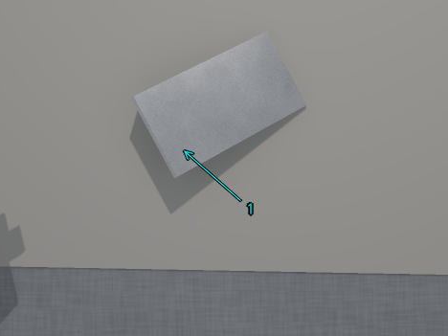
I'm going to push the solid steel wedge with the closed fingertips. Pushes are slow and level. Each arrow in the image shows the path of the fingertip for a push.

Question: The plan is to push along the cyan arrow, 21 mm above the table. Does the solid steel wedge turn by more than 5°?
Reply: Yes.
